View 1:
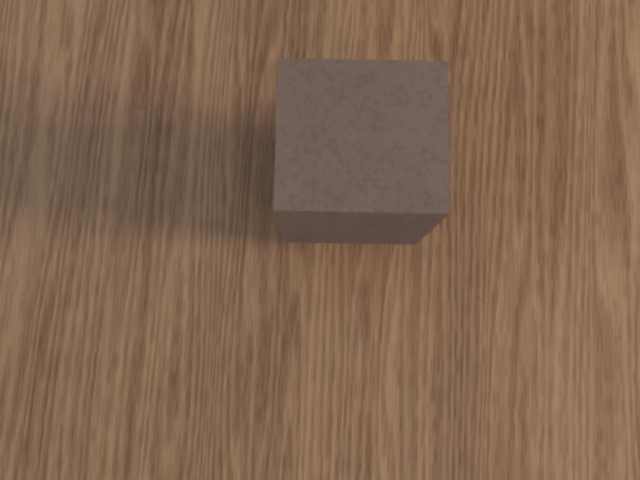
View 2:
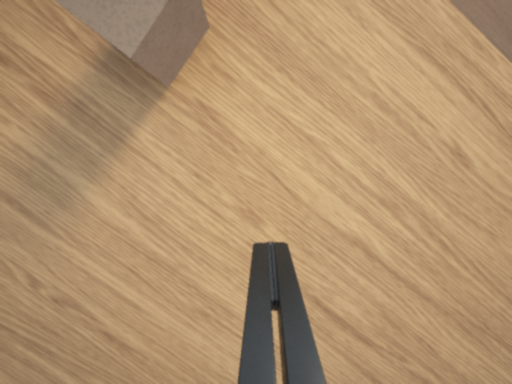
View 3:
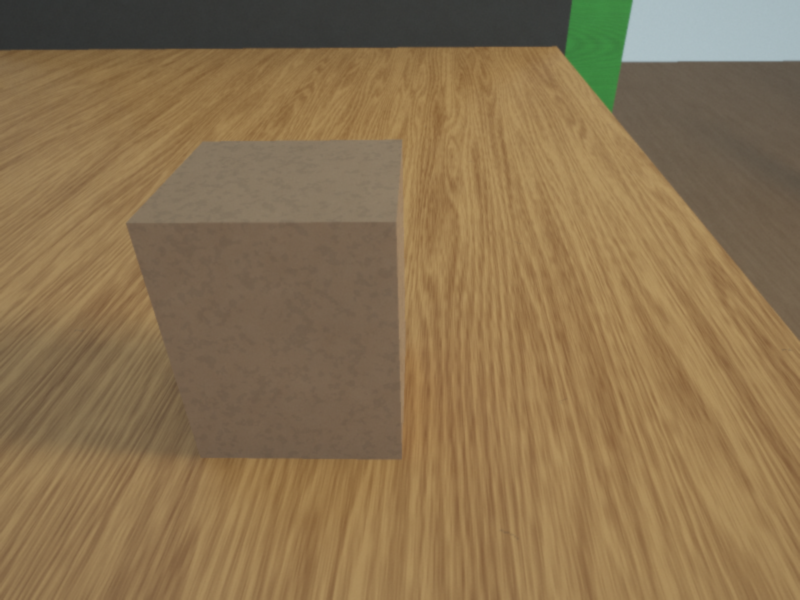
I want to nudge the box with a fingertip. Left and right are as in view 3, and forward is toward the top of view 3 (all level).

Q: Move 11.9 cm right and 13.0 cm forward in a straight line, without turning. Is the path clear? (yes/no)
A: yes
